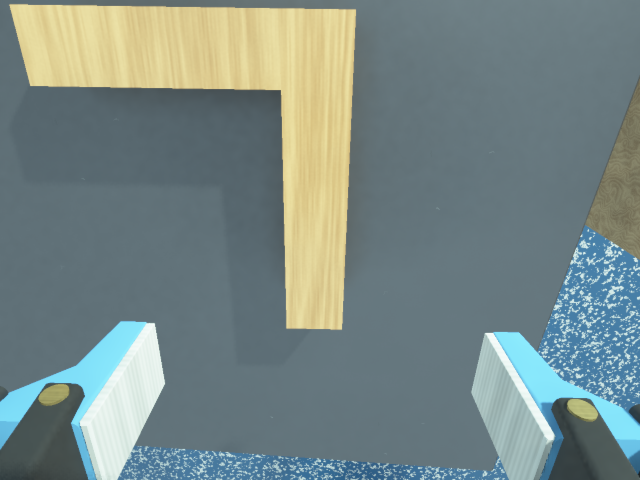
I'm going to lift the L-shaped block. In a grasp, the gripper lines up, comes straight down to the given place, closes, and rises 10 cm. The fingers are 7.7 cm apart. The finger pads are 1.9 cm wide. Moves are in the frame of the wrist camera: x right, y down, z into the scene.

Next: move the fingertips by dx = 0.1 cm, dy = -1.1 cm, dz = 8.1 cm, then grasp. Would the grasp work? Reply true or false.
true

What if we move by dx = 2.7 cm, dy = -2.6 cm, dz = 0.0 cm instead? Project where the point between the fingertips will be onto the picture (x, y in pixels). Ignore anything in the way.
[428, 249]

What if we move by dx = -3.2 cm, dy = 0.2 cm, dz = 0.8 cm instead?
[197, 358]

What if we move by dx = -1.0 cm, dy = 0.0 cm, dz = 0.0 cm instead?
[277, 356]

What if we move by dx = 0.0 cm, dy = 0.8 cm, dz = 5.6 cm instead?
[319, 336]
